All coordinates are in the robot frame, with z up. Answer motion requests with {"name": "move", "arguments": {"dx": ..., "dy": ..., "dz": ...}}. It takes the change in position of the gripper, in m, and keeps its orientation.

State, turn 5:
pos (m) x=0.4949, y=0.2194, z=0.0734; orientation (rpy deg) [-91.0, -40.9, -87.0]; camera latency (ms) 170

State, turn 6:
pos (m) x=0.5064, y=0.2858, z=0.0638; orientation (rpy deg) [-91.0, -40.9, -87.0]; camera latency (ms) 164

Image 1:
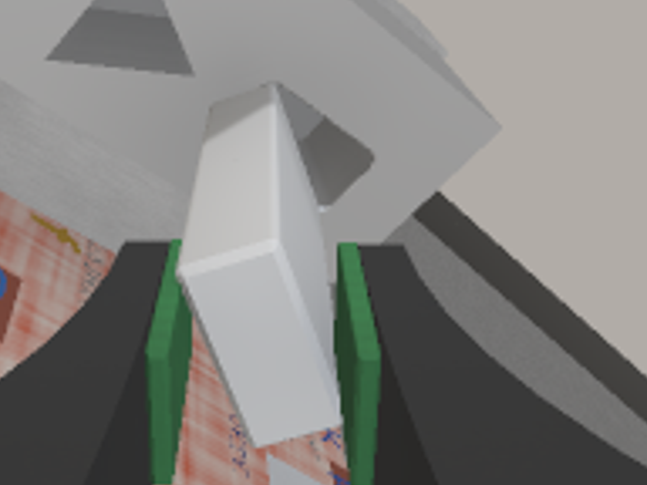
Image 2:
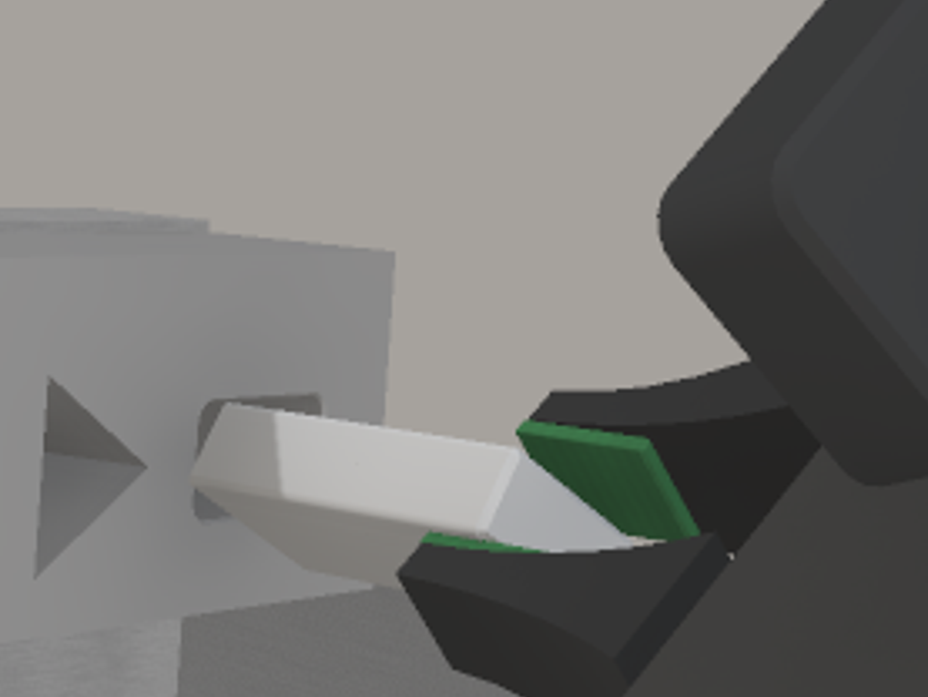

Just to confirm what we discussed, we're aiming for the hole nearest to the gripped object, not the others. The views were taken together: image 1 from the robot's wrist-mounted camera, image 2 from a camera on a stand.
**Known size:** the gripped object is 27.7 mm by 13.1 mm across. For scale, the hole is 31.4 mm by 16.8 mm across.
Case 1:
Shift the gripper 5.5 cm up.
{"name": "move", "arguments": {"dx": 0.0000, "dy": 0.0000, "dz": 0.0550}}
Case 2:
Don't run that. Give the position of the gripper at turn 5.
x=0.4949, y=0.2194, z=0.0734
